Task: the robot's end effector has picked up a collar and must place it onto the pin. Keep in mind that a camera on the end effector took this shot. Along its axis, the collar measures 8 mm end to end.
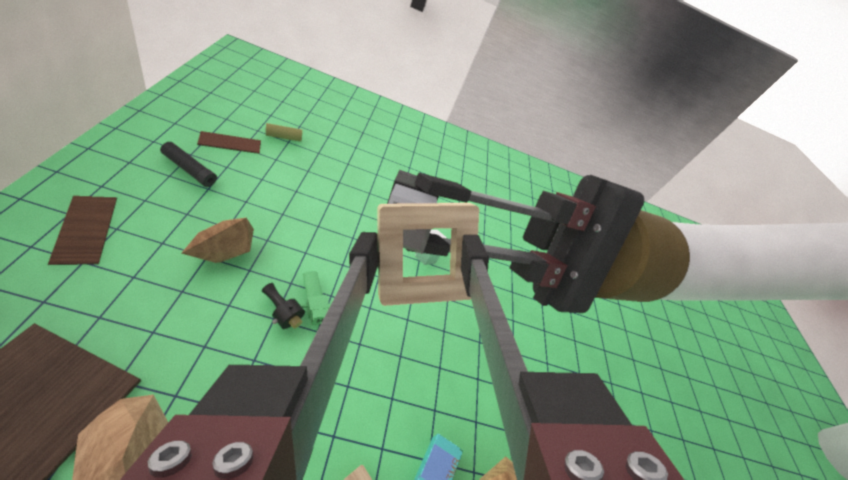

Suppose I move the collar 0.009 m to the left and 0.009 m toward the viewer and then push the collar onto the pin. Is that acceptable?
Not yet. Tilt the collar's back end 13° to the left and 5° away from the viewer, pivoting on its leading end. Twist it 17° clockwise, as seen from its back end. Then make that move, and guide it straight on.
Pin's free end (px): [406, 226]
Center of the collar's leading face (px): [425, 250]
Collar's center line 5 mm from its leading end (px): [428, 253]
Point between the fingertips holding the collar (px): [419, 251]
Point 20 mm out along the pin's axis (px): [404, 239]
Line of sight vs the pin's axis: 16°
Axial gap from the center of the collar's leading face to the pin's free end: 0.006 m
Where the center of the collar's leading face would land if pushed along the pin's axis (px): [425, 246]
